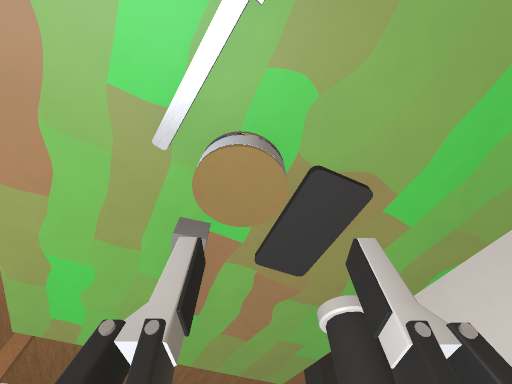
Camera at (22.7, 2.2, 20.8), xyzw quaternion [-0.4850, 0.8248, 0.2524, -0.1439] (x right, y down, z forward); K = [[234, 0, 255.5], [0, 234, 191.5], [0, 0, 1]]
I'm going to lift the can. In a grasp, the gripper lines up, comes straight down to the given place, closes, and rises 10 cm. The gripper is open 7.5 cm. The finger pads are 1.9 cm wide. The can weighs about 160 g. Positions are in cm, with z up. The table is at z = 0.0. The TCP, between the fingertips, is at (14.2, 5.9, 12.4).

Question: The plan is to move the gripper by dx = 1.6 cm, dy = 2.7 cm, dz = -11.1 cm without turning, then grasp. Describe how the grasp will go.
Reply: A finger hits the can on the way in.
